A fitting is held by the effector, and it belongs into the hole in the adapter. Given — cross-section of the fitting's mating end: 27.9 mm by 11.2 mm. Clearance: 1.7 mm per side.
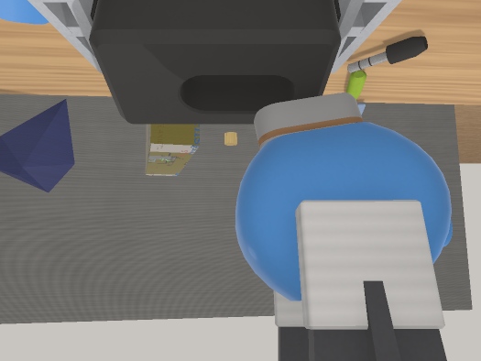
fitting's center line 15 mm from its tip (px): [317, 159]
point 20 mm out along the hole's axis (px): [238, 159]
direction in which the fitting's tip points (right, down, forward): [-0.18, -0.94, 0.30]
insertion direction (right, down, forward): [0.00, -0.90, 0.44]
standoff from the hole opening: 4 mm
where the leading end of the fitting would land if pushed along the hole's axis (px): [302, 96]
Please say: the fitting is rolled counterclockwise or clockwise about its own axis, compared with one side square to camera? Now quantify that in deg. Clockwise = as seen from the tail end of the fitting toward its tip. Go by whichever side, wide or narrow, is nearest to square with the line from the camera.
19° clockwise
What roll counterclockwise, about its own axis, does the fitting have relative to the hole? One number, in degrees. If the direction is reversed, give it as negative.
0
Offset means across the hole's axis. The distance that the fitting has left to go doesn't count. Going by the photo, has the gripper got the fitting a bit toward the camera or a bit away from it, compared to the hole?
A bit away from the camera, 3 mm.
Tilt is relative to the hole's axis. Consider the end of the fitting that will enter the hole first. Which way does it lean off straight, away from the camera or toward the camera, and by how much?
Toward the camera, 10°
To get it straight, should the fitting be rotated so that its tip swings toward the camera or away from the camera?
Away from the camera
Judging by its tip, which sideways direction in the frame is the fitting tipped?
Left
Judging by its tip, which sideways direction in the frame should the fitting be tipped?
Right
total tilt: 13°
